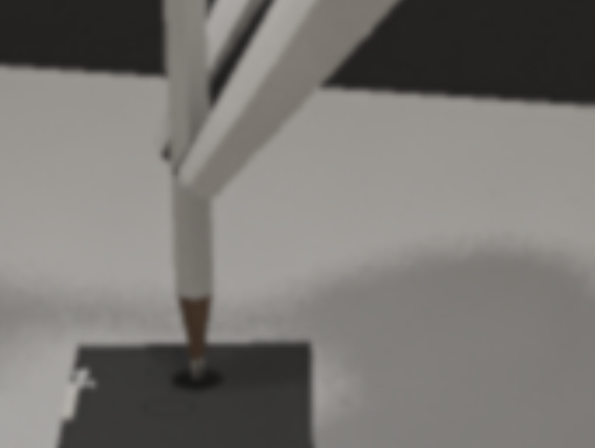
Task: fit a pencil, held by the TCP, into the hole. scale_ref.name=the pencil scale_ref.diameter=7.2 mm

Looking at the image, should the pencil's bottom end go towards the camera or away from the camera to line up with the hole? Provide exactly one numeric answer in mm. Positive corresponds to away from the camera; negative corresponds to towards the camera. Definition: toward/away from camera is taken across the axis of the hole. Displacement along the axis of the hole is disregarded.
0
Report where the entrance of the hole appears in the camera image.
(197, 379)
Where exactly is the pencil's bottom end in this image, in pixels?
(197, 379)
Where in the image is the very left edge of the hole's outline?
(170, 380)
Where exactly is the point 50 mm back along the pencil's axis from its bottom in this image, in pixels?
(188, 86)
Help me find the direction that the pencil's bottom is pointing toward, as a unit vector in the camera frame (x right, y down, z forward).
[0.03, 0.90, 0.44]
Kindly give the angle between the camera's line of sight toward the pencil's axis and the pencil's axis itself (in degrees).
66°
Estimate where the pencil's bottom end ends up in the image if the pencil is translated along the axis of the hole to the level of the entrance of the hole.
(197, 380)
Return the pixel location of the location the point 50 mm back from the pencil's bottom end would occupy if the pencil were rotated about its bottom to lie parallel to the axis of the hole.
(186, 86)
